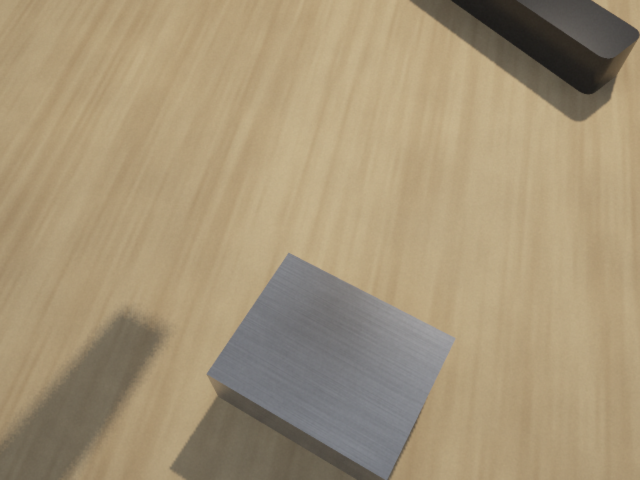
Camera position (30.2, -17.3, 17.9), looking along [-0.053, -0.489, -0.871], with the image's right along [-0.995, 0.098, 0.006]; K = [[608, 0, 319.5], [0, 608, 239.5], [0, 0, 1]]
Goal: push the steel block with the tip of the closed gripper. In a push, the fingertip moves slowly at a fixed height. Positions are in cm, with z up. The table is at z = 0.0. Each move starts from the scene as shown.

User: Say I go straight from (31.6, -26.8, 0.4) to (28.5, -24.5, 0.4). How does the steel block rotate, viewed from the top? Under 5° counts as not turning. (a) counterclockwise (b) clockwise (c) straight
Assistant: b

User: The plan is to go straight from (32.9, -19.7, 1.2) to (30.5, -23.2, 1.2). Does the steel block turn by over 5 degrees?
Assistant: Yes

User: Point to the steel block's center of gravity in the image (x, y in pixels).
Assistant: (332, 368)
